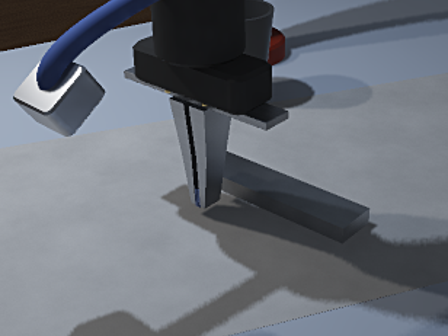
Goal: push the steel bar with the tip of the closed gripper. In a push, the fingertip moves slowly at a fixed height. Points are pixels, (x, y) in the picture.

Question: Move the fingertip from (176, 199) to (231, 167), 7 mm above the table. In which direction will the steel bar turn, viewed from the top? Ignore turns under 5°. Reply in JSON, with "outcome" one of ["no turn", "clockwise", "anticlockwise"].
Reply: {"outcome": "clockwise"}
